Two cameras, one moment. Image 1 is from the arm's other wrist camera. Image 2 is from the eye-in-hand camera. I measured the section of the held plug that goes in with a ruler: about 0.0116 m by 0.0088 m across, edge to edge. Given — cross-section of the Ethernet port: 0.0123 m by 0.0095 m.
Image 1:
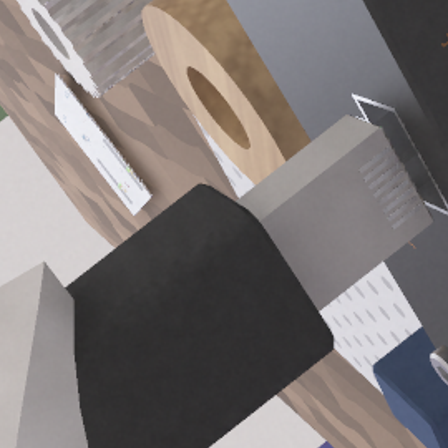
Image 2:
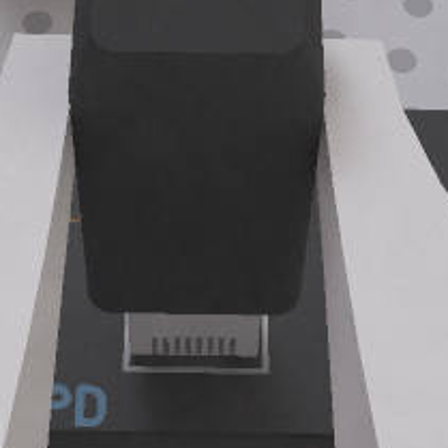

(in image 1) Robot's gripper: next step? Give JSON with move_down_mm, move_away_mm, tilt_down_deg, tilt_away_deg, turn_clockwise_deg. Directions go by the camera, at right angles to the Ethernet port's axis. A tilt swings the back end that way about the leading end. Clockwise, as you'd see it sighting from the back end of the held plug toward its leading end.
{"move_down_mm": -0.2, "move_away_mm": -0.2, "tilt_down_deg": 0, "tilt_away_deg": 0, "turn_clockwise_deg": 0}
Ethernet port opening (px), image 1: (403, 155)
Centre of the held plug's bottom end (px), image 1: (392, 166)
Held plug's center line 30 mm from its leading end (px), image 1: (147, 357)
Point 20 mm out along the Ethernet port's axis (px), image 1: (240, 282)
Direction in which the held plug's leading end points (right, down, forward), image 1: [0.79, -0.61, 0.03]
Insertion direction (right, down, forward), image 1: [0.79, -0.61, 0.03]
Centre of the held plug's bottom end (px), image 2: (194, 323)
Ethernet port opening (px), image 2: (196, 331)
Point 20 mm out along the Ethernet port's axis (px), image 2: (198, 222)
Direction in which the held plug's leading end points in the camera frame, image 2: [-0.01, 0.62, 0.79]
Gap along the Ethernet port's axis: 1.5 mm
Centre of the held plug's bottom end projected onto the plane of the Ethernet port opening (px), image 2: (194, 330)
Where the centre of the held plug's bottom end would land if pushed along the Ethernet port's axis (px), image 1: (404, 156)

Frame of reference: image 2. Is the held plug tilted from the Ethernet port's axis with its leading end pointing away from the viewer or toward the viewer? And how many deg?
0°

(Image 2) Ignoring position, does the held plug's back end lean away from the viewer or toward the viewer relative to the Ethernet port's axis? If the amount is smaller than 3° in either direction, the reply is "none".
none
